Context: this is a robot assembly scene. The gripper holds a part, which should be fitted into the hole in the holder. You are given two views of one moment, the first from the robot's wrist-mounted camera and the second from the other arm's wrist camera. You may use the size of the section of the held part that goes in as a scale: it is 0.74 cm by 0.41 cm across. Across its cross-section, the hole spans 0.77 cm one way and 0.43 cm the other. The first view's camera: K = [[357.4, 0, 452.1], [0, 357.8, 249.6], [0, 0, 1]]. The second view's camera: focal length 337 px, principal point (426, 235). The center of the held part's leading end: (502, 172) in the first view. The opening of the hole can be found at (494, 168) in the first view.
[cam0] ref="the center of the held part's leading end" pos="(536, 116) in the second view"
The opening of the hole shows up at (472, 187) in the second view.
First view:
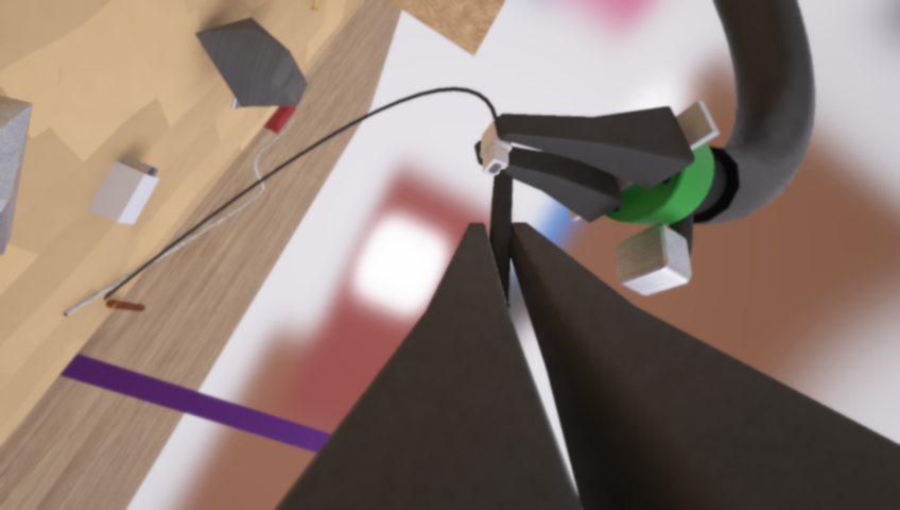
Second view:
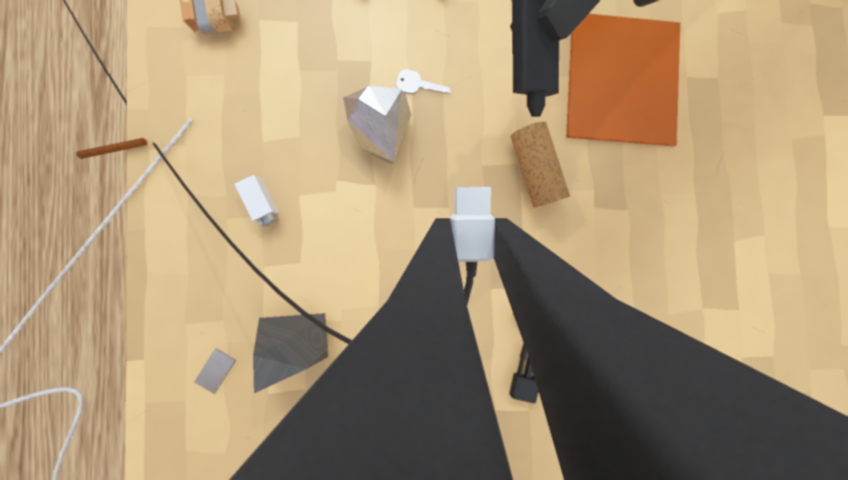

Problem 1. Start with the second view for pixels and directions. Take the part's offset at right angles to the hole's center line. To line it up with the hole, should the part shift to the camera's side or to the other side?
the camera's side
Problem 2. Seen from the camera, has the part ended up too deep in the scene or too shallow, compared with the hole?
Too deep
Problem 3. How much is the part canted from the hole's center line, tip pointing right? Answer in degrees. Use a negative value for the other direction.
2
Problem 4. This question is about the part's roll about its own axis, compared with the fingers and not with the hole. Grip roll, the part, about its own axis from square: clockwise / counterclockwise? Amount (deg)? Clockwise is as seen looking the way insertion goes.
2° counterclockwise
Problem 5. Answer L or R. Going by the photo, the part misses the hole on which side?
R
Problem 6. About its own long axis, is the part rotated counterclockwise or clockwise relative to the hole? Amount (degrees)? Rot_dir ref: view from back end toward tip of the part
27° counterclockwise
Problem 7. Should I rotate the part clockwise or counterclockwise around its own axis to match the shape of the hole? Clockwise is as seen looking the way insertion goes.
Clockwise
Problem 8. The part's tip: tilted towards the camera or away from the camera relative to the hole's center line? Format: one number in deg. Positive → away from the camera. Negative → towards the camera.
1
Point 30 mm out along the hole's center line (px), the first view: (492, 224)
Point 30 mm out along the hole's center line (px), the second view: (472, 91)
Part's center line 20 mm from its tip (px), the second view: (536, 55)
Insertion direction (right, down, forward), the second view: [0.01, 0.99, 0.15]
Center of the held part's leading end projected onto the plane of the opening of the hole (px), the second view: (533, 186)
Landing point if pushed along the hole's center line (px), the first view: (503, 123)
